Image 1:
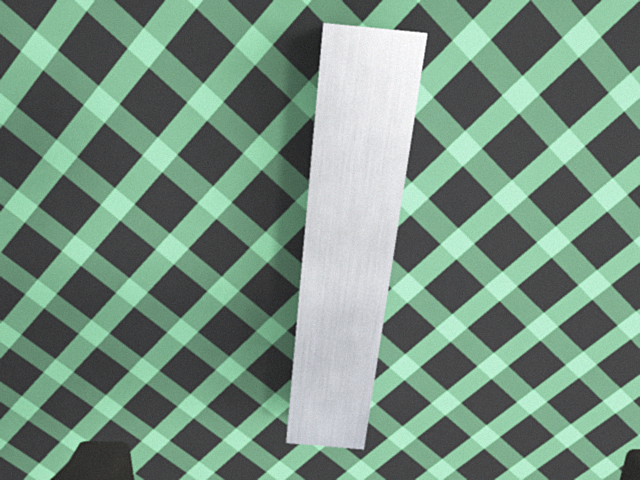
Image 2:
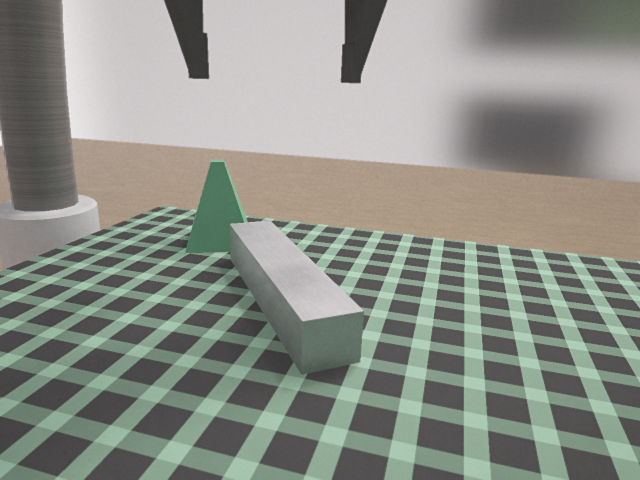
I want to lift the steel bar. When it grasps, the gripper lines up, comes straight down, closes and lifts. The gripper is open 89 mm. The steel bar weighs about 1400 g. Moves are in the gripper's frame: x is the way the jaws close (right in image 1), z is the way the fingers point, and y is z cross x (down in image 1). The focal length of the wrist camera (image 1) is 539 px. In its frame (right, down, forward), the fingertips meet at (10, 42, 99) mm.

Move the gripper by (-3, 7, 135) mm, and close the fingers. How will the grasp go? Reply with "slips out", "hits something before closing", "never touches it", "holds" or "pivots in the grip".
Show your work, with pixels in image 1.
Open fingertips: (234, 242) and (445, 245)
Their height above the table: 8 mm
Way in: clear.
The fingers overlap it by 23 mm from their tips.
Width at the pads: 34 mm
Once gripped, the pads press on it about 5° from head-on.
Weight: about 1400 g
Center of mass: (345, 252), 1 mm horizontally from the middle of where it's gripped
The pads can hold that.
Answer: holds
